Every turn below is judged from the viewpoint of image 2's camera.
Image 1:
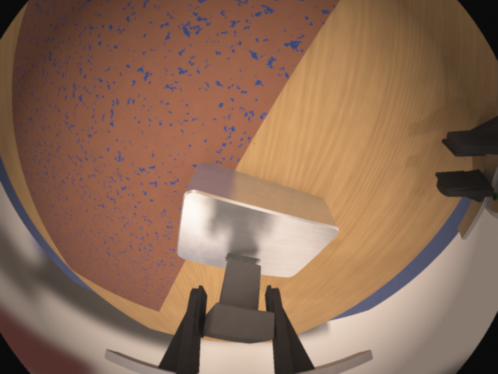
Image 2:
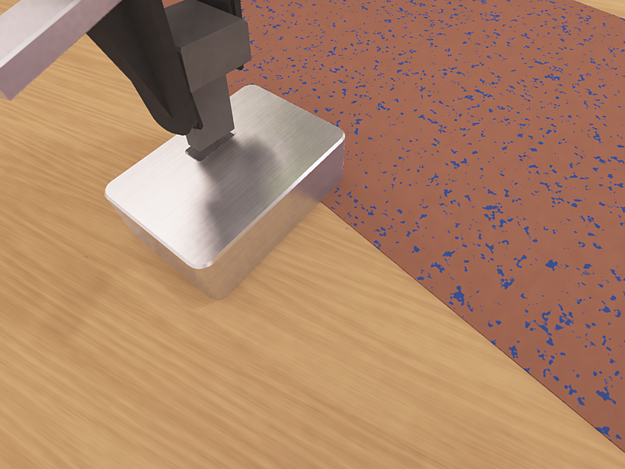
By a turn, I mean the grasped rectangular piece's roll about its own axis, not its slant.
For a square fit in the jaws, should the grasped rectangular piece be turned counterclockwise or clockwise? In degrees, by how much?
Counterclockwise, 19°

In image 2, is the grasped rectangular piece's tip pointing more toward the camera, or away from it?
Away
